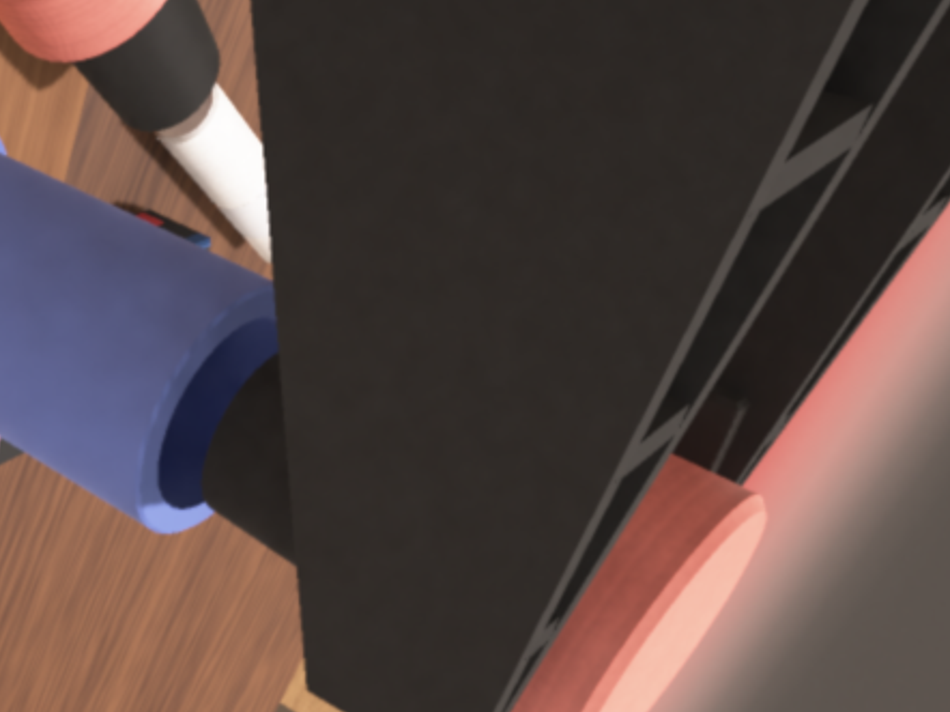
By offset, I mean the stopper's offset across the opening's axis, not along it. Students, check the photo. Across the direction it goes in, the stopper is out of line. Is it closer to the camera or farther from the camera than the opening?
Farther
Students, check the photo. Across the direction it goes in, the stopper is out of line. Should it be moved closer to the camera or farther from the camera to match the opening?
Closer
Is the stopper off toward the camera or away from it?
away
